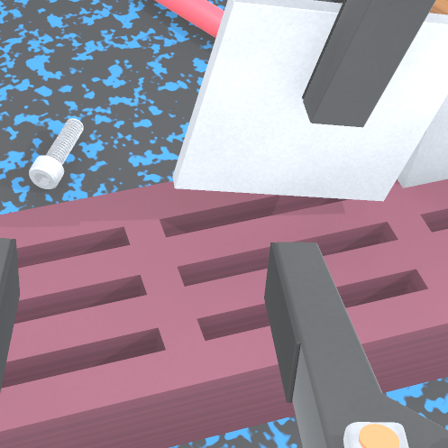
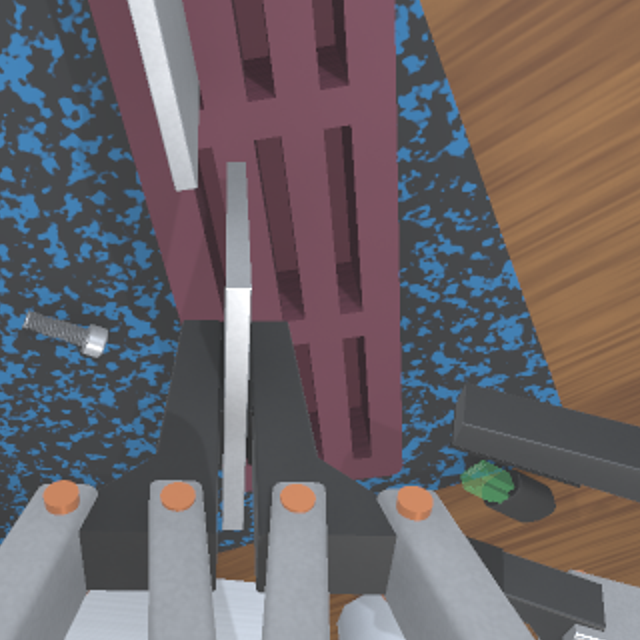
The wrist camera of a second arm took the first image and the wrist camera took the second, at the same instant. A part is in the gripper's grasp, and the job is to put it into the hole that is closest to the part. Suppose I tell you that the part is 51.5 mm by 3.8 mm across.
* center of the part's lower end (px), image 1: (279, 189)
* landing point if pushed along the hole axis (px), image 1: (273, 215)
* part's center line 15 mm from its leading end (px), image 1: (300, 143)
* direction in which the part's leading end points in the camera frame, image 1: [-0.18, 0.68, 0.72]
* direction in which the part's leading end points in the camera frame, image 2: [0.01, -0.51, 0.86]
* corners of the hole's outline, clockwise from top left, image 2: (185, 151), (212, 147), (248, 326), (226, 329)
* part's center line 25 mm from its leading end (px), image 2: (234, 334)
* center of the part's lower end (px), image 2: (234, 270)

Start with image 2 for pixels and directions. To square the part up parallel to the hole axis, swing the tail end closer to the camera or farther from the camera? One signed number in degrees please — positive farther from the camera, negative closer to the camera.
9.9

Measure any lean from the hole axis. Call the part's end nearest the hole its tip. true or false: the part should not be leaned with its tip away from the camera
true
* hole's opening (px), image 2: (220, 247)
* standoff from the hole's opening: 9.7 mm
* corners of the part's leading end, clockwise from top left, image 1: (172, 177), (378, 190), (383, 201), (174, 189)
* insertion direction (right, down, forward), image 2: [-0.02, -0.65, 0.76]

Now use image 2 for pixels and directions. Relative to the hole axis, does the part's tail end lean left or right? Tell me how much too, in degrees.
1.2° left

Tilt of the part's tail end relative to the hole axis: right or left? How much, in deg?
1.2° left

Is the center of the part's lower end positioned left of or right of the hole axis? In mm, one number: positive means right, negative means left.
3.0

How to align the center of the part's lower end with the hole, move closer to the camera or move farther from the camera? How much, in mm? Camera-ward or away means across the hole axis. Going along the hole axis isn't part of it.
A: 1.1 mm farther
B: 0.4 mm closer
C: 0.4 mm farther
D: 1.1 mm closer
A

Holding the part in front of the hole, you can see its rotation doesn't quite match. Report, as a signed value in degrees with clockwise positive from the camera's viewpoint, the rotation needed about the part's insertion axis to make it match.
-10.3 degrees

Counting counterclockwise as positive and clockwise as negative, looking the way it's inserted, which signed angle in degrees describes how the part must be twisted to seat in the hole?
10.3°
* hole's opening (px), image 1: (266, 206)
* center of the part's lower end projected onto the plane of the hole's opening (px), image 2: (232, 243)

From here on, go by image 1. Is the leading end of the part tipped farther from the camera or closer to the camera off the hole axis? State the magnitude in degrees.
5.1° closer

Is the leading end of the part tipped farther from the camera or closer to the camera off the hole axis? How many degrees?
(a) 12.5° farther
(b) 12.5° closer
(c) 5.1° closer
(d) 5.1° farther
c
